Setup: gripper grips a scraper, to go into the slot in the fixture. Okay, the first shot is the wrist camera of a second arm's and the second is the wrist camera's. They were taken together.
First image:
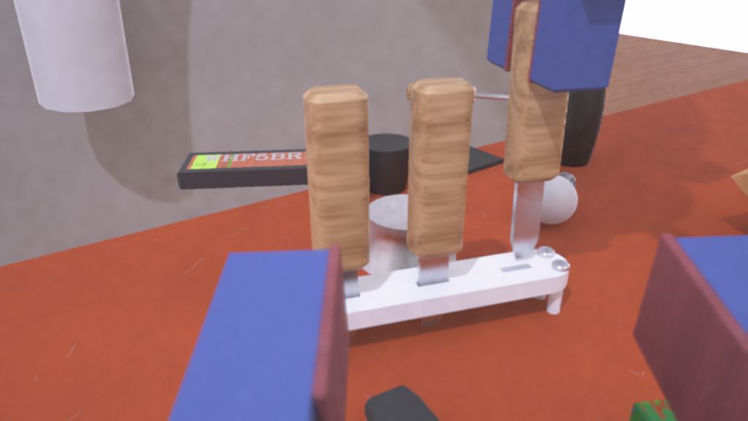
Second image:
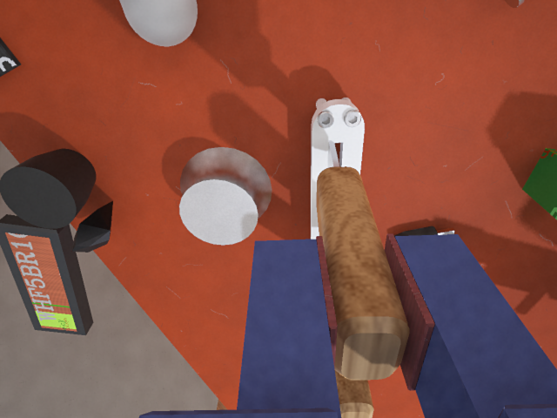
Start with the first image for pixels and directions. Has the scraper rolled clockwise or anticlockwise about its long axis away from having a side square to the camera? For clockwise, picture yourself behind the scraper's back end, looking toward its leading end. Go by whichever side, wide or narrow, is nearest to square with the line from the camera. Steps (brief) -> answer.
Across its leading end, its midline runs from (515, 258) to (529, 255)
Square to the camera, that would run from (514, 256) to (531, 258)
So it's rolled about 32° anticlockwise
So: anticlockwise
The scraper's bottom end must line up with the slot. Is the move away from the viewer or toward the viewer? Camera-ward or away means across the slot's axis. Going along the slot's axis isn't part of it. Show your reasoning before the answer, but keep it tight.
The first image: leading end at (522, 257), slot at (515, 267)
The second image: leading end at (329, 147), slot at (338, 156)
Let g be the gap along the axis, d the offset away from the first image's camera, and s the offset to the right in the first image
s ≈ 2.0 mm
In the first image it looks 4.6 mm out along the axis: 0.86 g + 0.51 d = 4.6
In the second image it looks -4.7 mm out along the axis: 0.43 g - 0.69 d - 0.58 s = -4.7
Solving: g = 1.7 mm, d = 6.2 mm
So: toward
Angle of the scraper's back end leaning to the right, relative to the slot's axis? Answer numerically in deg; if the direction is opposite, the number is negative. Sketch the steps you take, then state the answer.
Leading end at (522, 257)
50 mm back along its center line: (534, 135)
If it were straight, that would be at (538, 136)
The difference has a component of 4.0 px to the left
At about 2.9 px/mm, that's 4.0 / 2.9 = 1.4 mm
Its back end leans asin(1.4 / 50) = 2° that way, so its leading end points to the right
So: -2
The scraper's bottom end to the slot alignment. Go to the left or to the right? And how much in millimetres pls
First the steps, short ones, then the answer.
Leading end at (522, 257), slot at (515, 267)
Gap along the axis ≈ 1.7 mm
Pushed straight in, it lands at (522, 260)
Its miss has a component of 5.4 px to the right
Scale that way ≈ 2.63 px/mm
Offset = 5.4 / 2.63 = 2.1 mm
So: 2.1 mm left
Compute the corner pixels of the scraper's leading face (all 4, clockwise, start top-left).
(514, 257), (529, 255), (530, 256), (515, 259)
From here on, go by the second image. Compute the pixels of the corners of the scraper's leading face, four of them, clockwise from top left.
(328, 140), (330, 140), (330, 154), (327, 154)
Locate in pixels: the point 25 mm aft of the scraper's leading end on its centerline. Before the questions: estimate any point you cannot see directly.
(334, 176)
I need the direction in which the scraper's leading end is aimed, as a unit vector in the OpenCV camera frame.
[0.04, -0.58, 0.81]
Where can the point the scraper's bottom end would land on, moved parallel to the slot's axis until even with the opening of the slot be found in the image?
(328, 145)
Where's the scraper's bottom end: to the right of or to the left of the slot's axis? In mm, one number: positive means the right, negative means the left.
-2.5
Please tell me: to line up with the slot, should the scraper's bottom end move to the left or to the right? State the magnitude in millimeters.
2.5 mm right
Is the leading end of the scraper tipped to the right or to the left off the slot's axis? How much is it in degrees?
1° right
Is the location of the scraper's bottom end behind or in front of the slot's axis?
in front
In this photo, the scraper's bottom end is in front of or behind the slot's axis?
in front
